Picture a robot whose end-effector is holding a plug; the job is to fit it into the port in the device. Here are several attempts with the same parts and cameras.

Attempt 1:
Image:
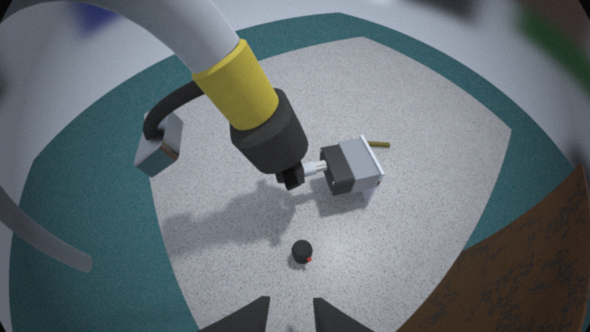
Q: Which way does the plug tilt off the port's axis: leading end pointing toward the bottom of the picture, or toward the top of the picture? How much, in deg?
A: Up, 3 degrees
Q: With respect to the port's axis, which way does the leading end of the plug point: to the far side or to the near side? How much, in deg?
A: Far side, 2 degrees
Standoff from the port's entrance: 0 mm

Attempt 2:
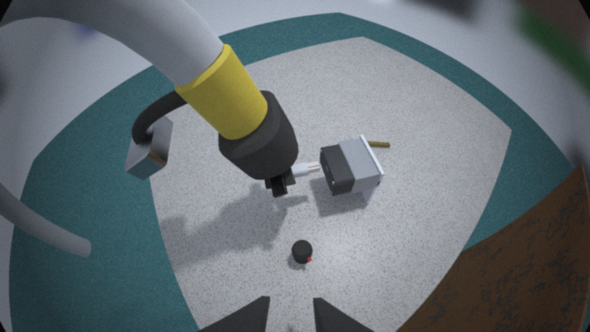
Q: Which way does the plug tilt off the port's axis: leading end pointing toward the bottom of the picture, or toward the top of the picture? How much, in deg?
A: 0 degrees
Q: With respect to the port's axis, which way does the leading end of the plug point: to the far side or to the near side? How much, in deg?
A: 0 degrees
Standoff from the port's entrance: 11 mm

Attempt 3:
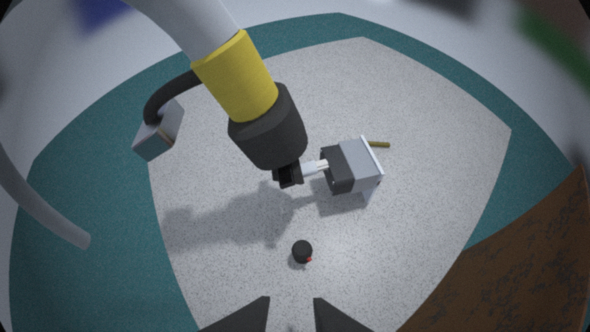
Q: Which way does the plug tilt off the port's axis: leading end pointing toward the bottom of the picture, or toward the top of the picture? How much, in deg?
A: Up, 4 degrees
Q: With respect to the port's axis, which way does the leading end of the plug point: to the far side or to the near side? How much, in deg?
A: Far side, 2 degrees
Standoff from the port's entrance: 1 mm

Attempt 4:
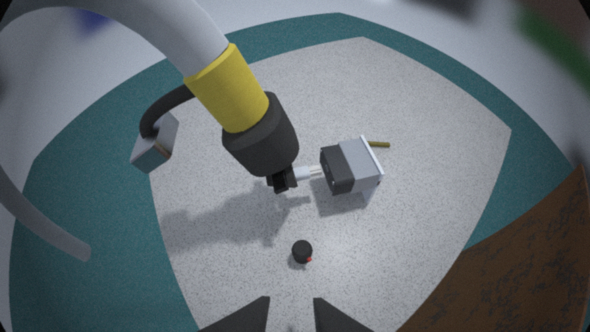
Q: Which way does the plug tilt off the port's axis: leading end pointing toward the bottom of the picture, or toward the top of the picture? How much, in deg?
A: 0 degrees
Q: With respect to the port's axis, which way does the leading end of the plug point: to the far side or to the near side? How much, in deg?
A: 0 degrees
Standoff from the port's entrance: 9 mm

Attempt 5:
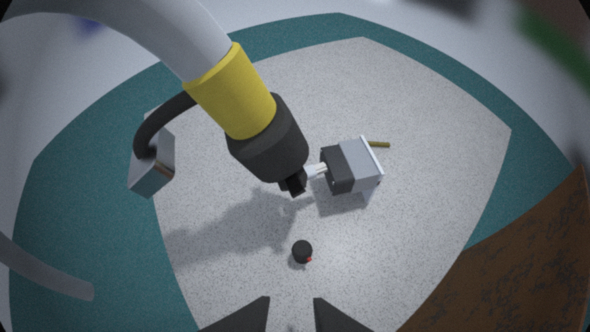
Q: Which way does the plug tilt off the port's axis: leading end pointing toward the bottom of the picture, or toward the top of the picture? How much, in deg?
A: Up, 8 degrees
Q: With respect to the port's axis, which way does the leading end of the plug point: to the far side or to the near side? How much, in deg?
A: Far side, 5 degrees
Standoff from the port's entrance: 3 mm

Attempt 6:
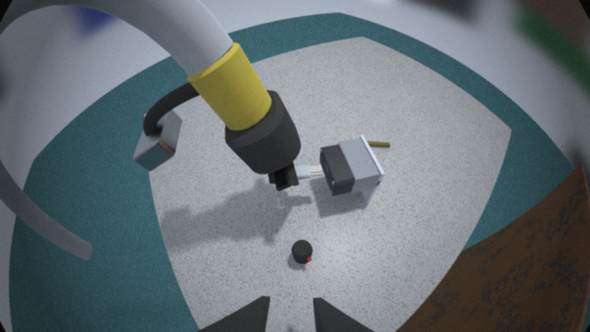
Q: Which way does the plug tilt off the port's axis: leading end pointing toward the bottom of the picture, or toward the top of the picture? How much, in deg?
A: Down, 5 degrees
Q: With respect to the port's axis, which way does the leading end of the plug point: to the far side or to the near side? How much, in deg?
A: Near side, 8 degrees
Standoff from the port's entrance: 7 mm

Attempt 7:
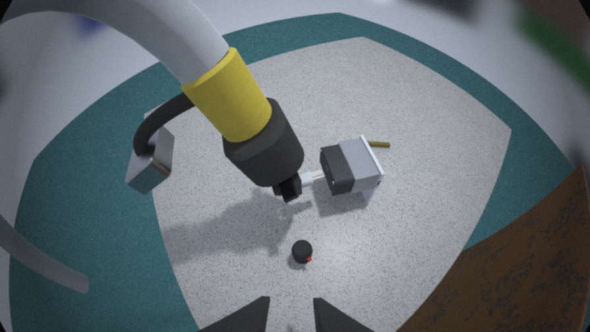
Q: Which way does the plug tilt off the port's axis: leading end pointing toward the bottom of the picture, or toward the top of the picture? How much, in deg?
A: Up, 6 degrees
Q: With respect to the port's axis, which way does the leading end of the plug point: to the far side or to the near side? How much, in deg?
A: Far side, 4 degrees
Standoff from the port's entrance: 8 mm
